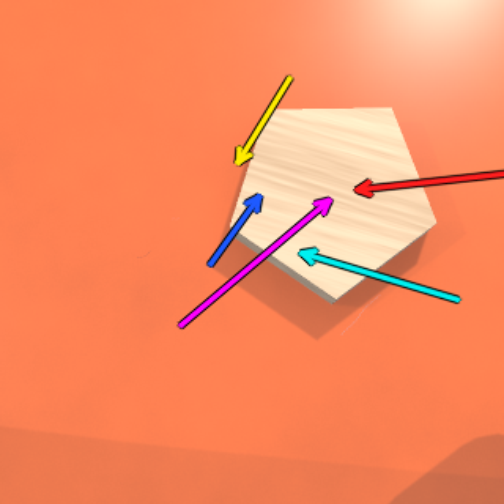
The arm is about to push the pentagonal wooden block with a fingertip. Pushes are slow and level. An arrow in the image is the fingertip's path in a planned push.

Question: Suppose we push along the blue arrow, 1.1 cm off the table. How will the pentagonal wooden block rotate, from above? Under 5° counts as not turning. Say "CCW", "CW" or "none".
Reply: CW
